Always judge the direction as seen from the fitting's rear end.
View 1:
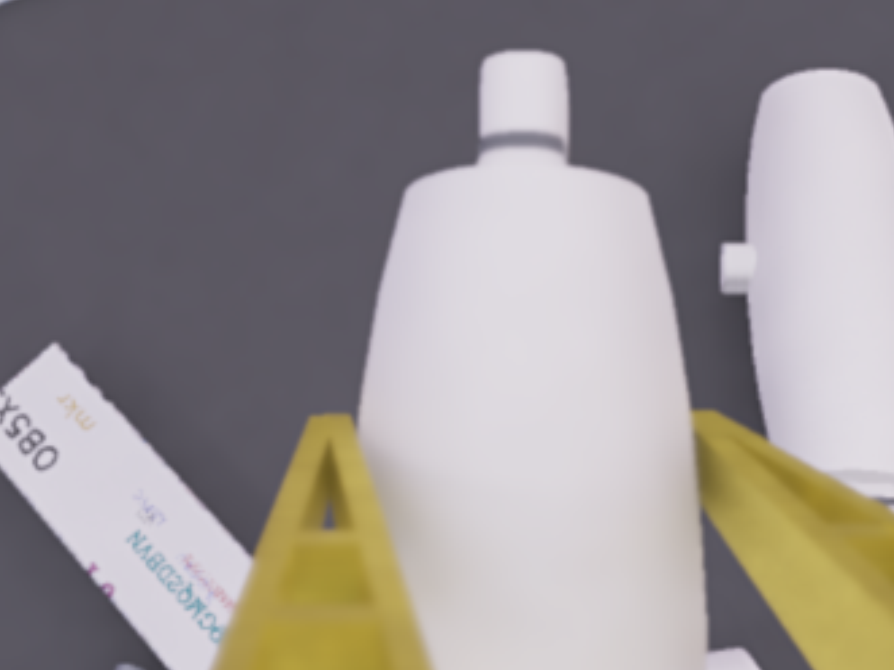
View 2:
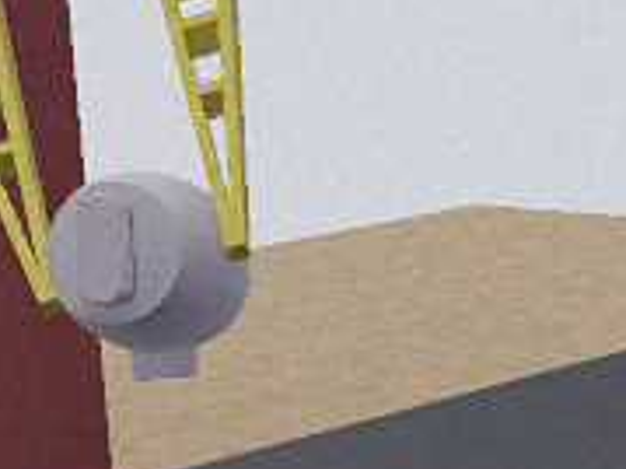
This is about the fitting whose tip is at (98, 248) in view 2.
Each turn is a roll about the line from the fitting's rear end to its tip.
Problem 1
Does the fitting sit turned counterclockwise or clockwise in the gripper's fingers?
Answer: counterclockwise

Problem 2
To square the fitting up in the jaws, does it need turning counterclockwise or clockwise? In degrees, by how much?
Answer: clockwise, 13 degrees
